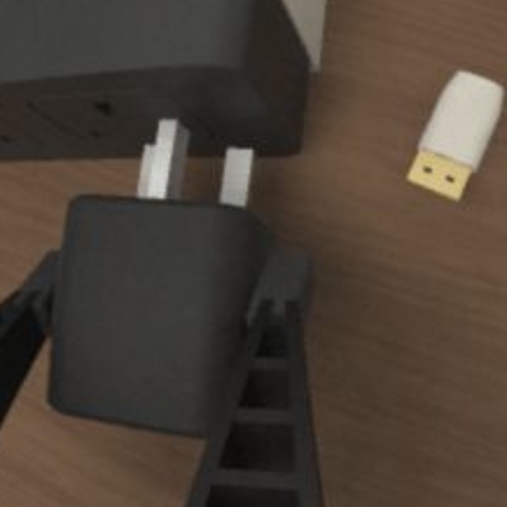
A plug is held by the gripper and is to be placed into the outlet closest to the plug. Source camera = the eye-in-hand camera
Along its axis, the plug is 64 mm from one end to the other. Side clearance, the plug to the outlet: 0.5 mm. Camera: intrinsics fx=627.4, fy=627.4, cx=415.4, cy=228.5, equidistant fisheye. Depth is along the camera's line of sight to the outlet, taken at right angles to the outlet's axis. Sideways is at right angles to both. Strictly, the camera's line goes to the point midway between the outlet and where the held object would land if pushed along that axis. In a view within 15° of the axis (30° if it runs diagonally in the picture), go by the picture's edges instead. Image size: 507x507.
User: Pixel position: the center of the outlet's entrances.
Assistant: (123, 120)
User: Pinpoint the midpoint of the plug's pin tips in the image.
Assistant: (187, 135)
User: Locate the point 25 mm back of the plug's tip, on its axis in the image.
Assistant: (171, 242)
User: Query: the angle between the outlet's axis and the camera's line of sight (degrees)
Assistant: 72
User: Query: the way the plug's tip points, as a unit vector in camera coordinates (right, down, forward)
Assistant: [0.07, -0.98, 0.18]
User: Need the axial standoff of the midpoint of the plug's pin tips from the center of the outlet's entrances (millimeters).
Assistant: 4
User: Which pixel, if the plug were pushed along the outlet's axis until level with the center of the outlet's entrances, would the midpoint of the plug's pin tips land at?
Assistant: (189, 118)
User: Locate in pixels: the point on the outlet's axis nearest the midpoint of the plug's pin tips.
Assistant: (120, 137)
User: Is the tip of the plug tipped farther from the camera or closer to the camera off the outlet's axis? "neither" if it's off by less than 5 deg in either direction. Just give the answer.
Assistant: neither
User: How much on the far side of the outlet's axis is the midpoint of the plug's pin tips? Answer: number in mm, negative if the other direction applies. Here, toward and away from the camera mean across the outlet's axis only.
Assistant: -9
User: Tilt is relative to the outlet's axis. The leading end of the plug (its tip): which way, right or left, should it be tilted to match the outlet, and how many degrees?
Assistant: Left, 2°
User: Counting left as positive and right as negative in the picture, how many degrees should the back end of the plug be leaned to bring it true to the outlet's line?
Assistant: -2°
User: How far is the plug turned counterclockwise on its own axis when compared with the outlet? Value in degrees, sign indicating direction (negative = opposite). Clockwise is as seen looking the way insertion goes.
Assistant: -3
